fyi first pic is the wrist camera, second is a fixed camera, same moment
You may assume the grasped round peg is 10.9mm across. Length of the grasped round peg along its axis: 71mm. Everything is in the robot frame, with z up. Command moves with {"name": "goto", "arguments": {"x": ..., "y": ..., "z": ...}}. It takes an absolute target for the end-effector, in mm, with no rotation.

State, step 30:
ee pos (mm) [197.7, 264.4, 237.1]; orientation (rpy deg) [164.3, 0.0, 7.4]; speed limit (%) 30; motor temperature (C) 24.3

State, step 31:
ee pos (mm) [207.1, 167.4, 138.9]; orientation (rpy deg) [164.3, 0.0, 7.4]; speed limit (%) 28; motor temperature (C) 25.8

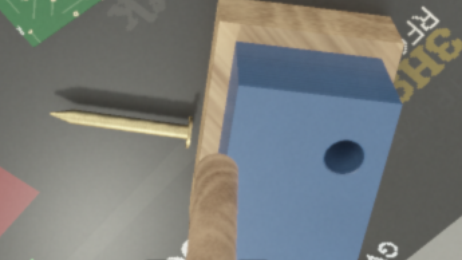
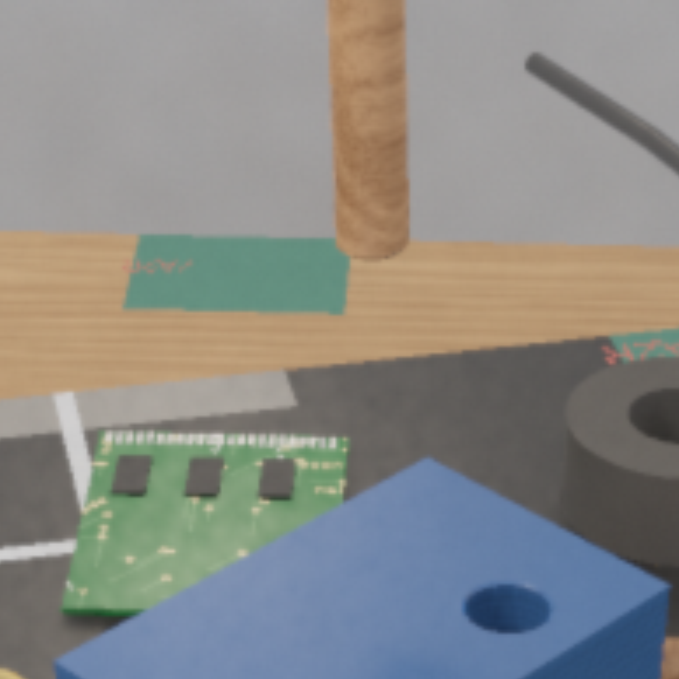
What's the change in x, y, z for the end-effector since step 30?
[9.4, -97.0, -98.2]

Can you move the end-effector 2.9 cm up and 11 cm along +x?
{"name": "goto", "arguments": {"x": 317.1, "y": 167.4, "z": 167.9}}

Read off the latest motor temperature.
25.8 C

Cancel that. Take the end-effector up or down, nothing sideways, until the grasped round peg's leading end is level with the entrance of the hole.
{"name": "goto", "arguments": {"x": 207.1, "y": 167.4, "z": 102.8}}
